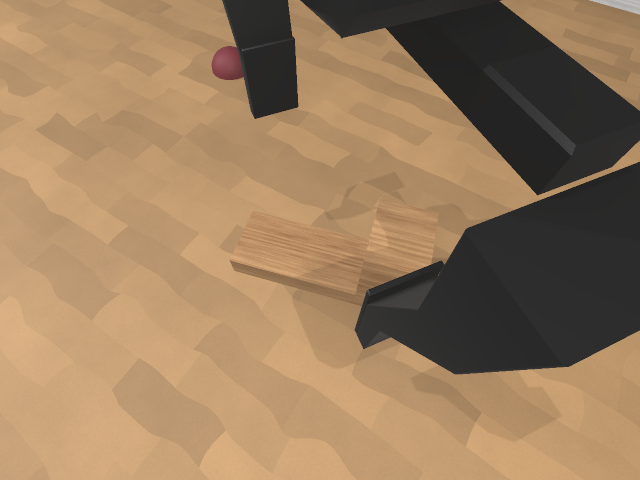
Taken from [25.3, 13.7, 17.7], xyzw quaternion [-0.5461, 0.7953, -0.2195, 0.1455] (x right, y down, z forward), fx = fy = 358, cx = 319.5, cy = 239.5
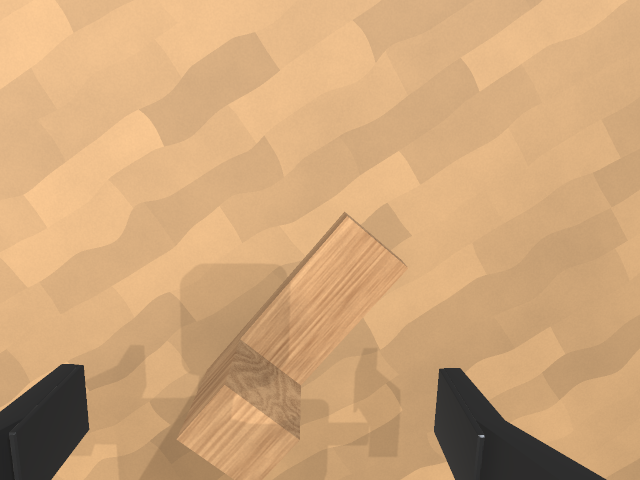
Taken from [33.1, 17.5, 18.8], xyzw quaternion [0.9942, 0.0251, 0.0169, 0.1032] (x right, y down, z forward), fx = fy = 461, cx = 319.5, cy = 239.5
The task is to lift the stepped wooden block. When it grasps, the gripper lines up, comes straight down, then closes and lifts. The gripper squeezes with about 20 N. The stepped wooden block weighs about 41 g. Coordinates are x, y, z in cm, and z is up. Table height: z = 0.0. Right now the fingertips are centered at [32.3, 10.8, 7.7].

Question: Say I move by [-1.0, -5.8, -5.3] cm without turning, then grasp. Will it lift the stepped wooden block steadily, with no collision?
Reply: No

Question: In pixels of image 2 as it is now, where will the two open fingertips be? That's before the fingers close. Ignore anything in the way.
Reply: [129, 456] and [359, 457]

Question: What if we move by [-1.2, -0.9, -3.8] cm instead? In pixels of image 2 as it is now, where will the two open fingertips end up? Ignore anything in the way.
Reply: [106, 359] and [371, 362]
